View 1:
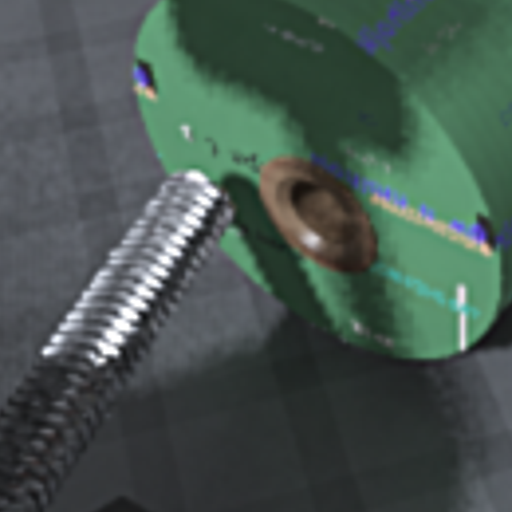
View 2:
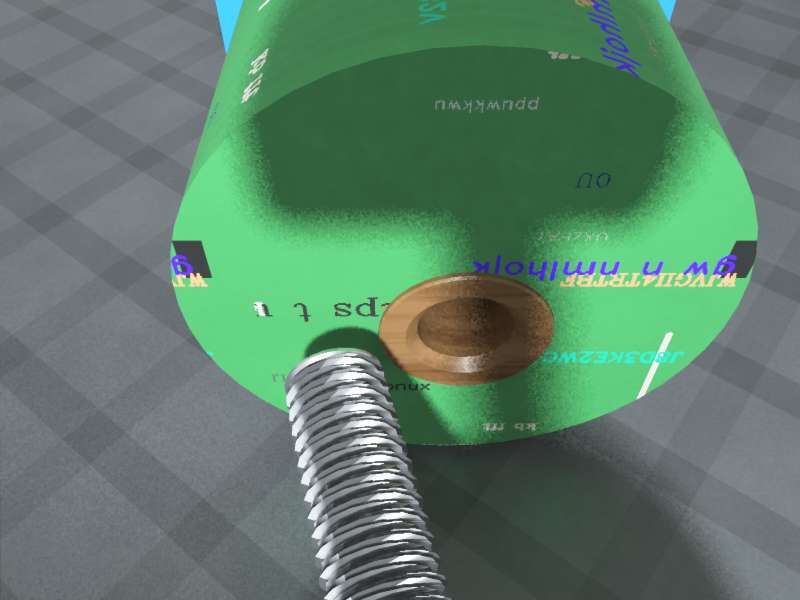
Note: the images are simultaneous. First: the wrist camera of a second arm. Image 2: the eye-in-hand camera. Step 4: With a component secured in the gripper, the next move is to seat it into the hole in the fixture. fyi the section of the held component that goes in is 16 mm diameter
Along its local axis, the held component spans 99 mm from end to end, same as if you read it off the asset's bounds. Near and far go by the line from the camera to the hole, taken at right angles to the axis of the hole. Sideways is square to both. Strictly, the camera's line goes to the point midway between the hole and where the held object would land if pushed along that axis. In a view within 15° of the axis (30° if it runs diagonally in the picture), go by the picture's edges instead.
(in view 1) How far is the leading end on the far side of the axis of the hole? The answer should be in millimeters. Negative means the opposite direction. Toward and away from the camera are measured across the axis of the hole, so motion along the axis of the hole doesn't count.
+11
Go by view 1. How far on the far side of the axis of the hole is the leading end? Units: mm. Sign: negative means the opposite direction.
+11
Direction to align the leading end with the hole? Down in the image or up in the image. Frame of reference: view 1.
Down
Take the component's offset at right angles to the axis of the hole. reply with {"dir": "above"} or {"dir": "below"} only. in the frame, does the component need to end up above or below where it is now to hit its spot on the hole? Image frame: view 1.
{"dir": "below"}
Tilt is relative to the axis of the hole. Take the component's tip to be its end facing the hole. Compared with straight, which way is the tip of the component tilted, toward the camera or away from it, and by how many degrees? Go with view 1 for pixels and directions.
Away from the camera, 9°
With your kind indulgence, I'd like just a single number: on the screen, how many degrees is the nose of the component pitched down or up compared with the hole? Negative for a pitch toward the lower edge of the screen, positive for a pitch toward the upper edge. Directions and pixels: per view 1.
+11°
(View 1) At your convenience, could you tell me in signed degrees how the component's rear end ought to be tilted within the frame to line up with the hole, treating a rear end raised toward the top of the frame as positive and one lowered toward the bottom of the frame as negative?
+11°
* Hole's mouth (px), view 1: [315, 218]
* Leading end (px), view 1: [200, 198]
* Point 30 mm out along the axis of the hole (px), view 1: [217, 313]
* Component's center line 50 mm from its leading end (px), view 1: [74, 384]
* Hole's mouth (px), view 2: [466, 337]
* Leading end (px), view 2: [333, 377]
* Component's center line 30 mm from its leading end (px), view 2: [377, 561]
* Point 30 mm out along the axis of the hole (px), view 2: [479, 506]
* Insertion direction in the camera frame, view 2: [0.00, -0.75, 0.66]
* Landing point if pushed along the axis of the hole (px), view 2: [336, 329]
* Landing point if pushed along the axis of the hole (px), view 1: [231, 171]
